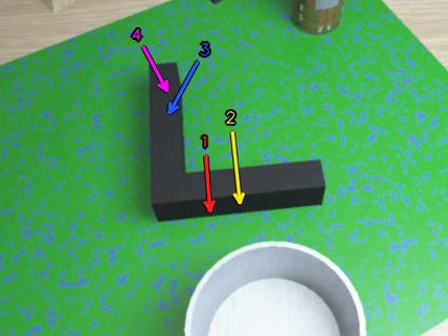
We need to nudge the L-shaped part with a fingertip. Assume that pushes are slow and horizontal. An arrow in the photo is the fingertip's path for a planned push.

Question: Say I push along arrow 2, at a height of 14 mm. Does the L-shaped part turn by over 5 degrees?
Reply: Yes
